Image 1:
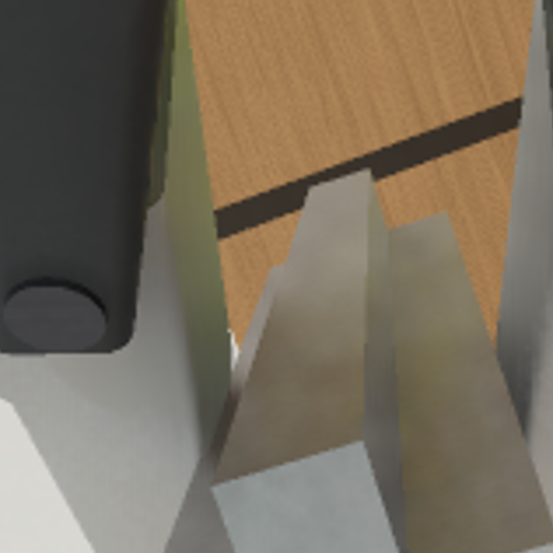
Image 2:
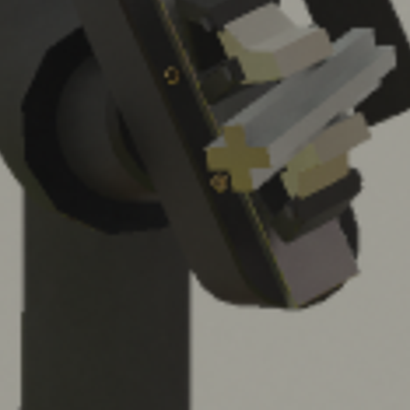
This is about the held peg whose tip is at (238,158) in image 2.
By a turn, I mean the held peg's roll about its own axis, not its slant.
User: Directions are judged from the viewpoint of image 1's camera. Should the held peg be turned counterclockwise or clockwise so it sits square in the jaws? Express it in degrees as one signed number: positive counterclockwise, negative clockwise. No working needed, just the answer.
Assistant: -16.9
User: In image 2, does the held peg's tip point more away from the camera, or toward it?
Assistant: toward
